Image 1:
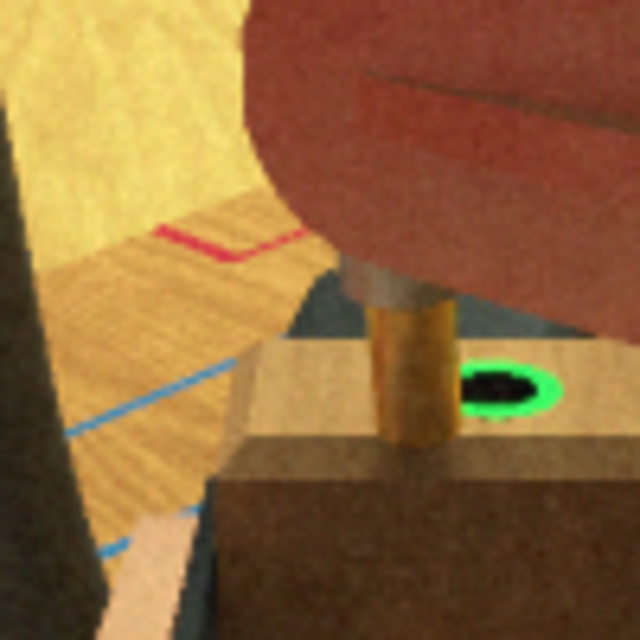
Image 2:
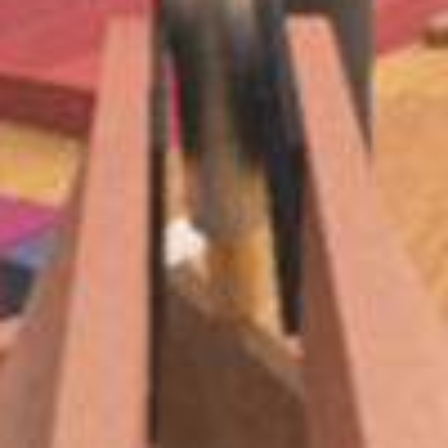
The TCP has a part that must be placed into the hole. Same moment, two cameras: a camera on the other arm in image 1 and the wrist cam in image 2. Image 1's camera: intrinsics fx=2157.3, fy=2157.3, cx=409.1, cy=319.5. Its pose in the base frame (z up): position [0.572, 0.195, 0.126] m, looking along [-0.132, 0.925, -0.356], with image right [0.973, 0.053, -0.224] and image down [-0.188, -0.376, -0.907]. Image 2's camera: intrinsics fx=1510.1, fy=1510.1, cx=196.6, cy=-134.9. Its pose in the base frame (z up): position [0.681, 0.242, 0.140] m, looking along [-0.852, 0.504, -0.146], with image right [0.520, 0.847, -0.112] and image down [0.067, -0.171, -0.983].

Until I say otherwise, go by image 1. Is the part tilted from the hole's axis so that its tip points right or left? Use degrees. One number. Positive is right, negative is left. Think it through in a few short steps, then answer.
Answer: Tip at (420, 436)
10 mm back along its center line: (409, 292)
If it were straight, that would be at (420, 287)
The difference has a component of 10.7 px left
At about 16.45 px/mm, that's 10.7 / 16.45 = 0.7 mm
Its tail end leans asin(0.7 / 10) = 4° that way, so its tip points right
=> 4

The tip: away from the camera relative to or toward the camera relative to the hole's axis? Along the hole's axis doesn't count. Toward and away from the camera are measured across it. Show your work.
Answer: Image 1: tip at (420, 436), hole at (493, 389)
Image 2: tip at (237, 308), hole at (327, 308)
Let g be the gap along the axis, d the offset away from image 1's camera, and s the offset to the right in image 1
s ≈ -4.7 mm
In image 1 it looks -3.0 mm out along the axis: 0.91 g + 0.41 d + 0.01 s = -3.0
In image 2 it looks -9.2 mm across the axis (right is positive): 0.77 d + 0.64 s = -9.2
Solving: g = 0.4 mm, d = -8.0 mm
=> Toward

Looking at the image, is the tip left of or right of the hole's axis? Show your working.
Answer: Tip at (420, 436), hole at (493, 389)
Gap along the axis ≈ 0.3 mm
Pushed straight in, it lands at (420, 441)
Its miss has a component of 72.4 px left
Scale that way ≈ 15.52 px/mm
Offset = 72.4 / 15.52 = 4.7 mm
=> Left
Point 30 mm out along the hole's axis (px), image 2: (338, 48)
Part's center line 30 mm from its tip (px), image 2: (212, 46)
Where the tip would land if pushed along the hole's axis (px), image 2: (237, 311)

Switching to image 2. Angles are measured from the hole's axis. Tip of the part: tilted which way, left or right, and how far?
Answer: 6° to the right

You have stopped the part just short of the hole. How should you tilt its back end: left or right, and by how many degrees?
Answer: Right, 6°
